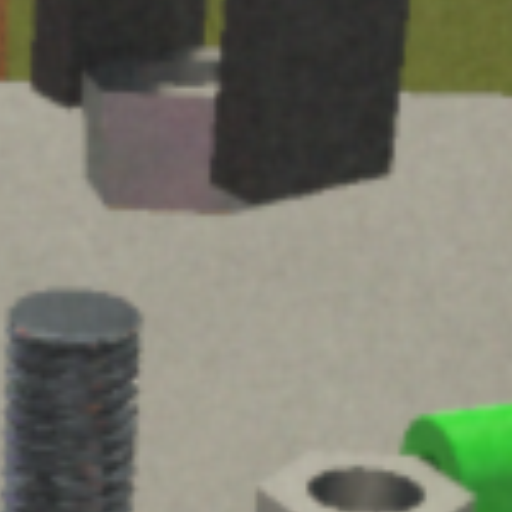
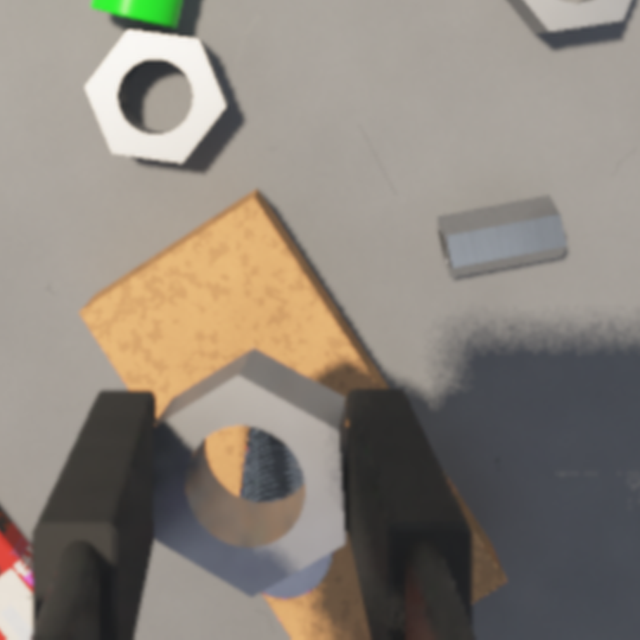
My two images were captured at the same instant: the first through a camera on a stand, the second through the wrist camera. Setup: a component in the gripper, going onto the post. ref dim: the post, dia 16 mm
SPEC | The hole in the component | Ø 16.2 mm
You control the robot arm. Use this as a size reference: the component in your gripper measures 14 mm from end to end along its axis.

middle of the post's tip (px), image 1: (74,311)
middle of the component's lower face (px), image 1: (204,186)
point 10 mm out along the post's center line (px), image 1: (77,228)
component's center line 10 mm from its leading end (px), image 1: (202,102)
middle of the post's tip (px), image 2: (283,552)
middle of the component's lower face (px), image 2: (260,447)
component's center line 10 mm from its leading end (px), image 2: (249,475)
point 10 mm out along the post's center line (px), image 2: (282,585)
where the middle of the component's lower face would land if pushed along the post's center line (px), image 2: (262,422)
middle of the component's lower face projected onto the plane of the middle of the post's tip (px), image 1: (200,270)
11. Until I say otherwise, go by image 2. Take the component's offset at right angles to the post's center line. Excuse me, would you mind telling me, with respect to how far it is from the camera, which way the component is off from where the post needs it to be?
Too near the camera
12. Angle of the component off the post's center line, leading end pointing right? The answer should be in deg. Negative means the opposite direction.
6.8
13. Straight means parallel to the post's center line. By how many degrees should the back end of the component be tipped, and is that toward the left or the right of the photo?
6.8°, toward the right.
